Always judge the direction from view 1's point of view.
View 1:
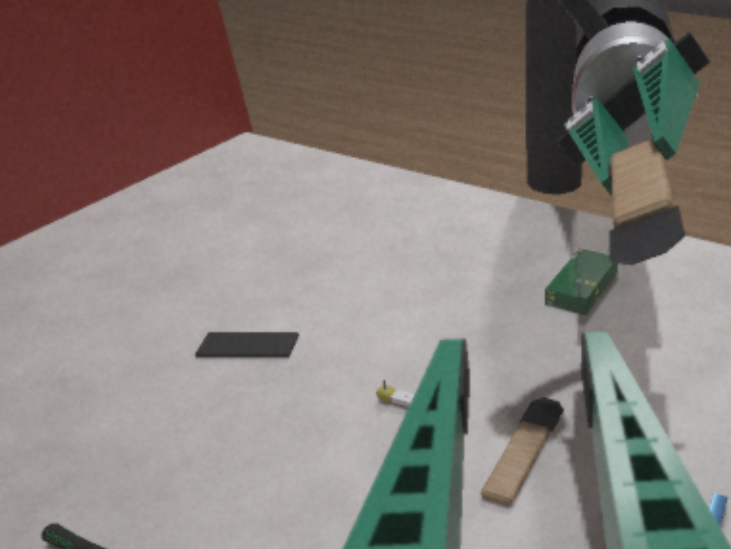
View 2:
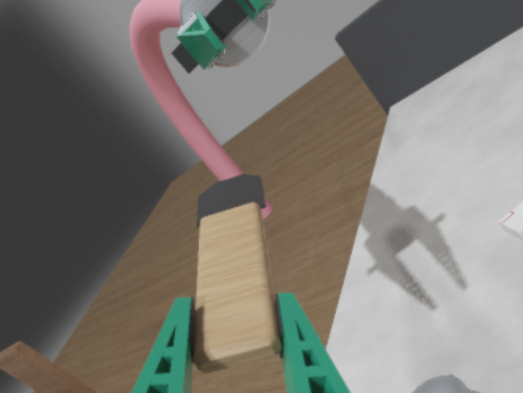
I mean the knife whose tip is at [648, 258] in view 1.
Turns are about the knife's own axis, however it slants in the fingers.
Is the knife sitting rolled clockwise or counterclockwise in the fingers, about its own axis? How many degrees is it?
Clockwise, 17°

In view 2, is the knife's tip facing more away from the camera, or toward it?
Away
